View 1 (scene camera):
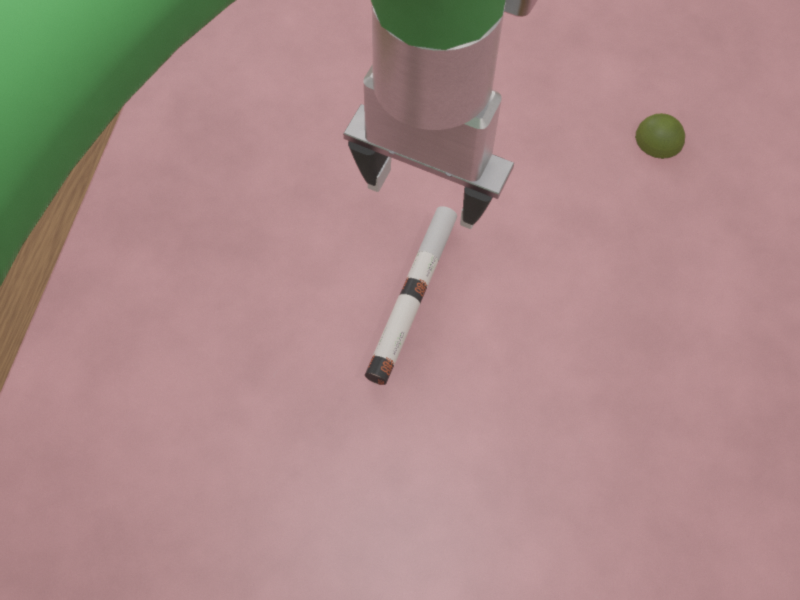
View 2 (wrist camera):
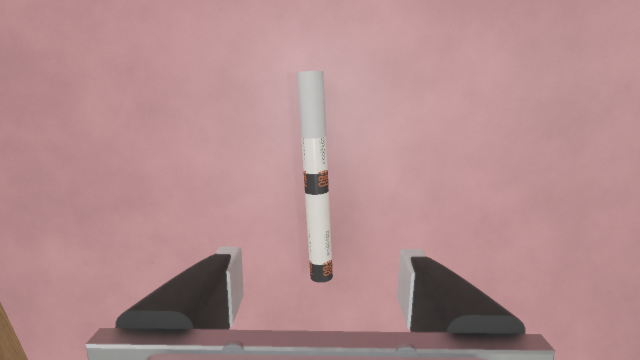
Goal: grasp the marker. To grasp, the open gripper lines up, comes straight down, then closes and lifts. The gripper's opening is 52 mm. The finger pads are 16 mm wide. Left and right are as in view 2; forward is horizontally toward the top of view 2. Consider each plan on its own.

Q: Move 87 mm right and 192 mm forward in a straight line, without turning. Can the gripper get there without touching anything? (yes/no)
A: yes

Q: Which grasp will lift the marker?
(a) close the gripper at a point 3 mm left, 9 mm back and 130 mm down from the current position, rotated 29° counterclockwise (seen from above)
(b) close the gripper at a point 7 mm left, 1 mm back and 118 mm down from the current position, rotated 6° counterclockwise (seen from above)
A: (a)

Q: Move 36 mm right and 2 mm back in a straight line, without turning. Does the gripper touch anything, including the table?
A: No

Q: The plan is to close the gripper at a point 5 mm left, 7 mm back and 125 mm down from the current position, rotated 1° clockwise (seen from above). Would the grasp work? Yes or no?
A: Yes

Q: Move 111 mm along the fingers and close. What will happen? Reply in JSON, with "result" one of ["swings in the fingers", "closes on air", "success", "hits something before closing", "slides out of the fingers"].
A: {"result": "closes on air"}

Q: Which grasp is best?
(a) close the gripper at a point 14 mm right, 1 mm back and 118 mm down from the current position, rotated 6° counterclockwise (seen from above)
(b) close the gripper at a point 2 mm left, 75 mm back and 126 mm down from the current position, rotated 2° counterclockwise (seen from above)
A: (b)

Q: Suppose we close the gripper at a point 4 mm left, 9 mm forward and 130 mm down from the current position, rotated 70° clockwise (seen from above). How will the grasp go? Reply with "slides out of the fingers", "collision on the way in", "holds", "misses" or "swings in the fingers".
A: collision on the way in

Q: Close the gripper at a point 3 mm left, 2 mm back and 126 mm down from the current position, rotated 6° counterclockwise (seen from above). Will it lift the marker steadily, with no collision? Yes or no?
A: Yes

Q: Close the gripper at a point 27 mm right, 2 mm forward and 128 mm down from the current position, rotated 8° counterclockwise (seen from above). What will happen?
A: A finger hits the marker on the way in.

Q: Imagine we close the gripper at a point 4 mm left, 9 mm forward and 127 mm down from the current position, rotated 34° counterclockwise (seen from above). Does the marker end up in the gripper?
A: Yes.

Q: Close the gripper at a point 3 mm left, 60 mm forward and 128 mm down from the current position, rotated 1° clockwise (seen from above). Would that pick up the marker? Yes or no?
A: Yes
